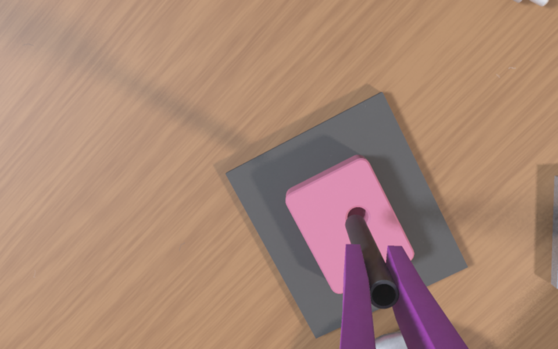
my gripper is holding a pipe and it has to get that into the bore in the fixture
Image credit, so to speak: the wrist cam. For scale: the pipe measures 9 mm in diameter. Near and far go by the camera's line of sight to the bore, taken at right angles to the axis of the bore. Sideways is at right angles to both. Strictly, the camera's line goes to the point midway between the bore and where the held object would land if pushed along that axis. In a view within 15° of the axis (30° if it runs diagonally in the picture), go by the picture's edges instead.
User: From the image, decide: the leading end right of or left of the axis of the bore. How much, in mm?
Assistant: Left, 2.3 mm
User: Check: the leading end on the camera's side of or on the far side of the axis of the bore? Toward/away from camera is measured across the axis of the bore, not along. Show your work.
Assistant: Leading end at (355, 224), bore at (358, 217)
Gap along the axis ≈ 19.6 mm
Pushed straight in, it lands at (350, 213)
Its miss has a component of 6.8 px towards the camera
Scale that way ≈ 2.05 px/mm
Offset = 6.8 / 2.05 = 3.3 mm
Answer: Camera's side
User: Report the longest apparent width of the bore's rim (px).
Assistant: 21 px
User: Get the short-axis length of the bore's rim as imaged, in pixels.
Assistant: 20 px
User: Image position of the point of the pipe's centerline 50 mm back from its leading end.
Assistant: (371, 264)
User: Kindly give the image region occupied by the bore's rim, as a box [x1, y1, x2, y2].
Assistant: [347, 207, 368, 227]
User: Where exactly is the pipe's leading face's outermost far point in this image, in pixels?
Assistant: (359, 233)
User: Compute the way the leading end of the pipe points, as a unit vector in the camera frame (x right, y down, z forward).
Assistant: [0.03, -0.18, 0.98]
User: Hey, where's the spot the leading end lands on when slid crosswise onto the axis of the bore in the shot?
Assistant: (363, 229)
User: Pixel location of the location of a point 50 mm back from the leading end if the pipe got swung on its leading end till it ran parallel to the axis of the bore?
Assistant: (371, 264)
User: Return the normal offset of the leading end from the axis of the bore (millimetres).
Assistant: 4.0 mm
